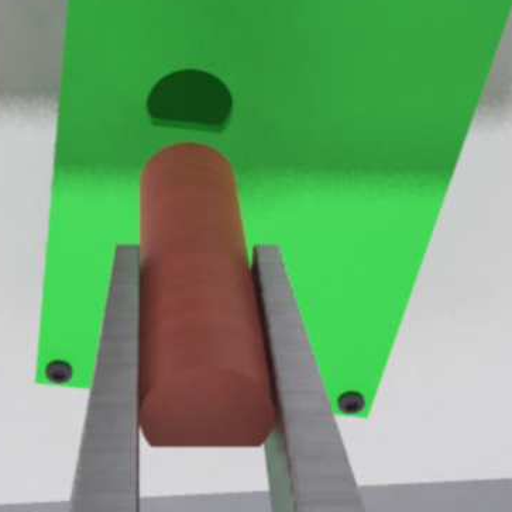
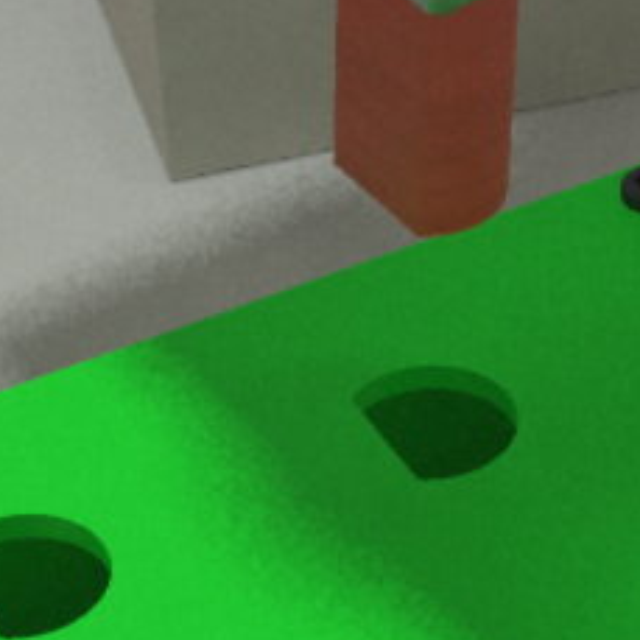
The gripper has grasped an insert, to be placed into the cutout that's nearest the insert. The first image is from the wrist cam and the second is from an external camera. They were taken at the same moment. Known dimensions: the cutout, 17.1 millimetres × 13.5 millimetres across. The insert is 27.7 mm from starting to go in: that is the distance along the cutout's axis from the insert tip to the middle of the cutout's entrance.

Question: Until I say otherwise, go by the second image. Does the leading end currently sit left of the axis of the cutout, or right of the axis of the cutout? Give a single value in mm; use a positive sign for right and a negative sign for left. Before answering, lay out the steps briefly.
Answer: Leading end at [417, 183], cutout at [429, 421]
Gap along the axis ≈ 27.7 mm
Pushed straight in, it lands at [429, 415]
Its miss has a component of 0.3 px left
Scale that way ≈ 10.39 px/mm
Offset = 0.3 / 10.39 = 0.0 mm
Answer: 0.0

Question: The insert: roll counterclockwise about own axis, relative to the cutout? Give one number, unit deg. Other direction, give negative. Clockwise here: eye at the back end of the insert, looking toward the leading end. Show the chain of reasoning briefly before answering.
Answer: Across its leading end, its midline runs from [358, 206] to [475, 161]
Matched to the cutout, that would run from [354, 201] to [480, 165]
So it's rolled about 7° counterclockwise
Answer: 7

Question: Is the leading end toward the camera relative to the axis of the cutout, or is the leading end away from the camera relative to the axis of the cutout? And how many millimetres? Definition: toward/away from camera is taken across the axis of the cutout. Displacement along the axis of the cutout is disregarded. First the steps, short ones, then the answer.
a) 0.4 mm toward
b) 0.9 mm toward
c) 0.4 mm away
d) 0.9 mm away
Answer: The second image: leading end at [417, 183], cutout at [429, 421]
The first image: leading end at [187, 184], cutout at [189, 107]
Let g be the gap along the axis, d the offset away from the second image's camera, and s the offset to the right in the second image
s ≈ 0.0 mm
In the second image it looks 21.8 mm out along the axis: 0.76 g + 0.64 d = 21.8
In the first image it looks 13.2 mm out along the axis: 0.49 g - 0.51 d - 0.7 s = 13.2
Solving: g = 27.9 mm, d = 0.9 mm
Answer: d
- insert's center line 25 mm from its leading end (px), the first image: [194, 267]
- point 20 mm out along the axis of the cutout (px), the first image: [191, 162]
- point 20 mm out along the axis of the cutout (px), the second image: [421, 256]
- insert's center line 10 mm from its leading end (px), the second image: [421, 92]
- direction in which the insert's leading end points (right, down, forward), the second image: [-0.03, 0.78, 0.63]
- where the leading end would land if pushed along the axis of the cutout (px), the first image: [185, 105]

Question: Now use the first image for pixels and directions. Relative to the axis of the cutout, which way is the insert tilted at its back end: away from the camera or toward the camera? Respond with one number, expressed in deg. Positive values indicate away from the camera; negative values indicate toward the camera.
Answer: -4

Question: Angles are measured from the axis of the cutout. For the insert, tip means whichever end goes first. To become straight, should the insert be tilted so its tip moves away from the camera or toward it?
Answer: It should be tilted so its tip moves toward the camera.
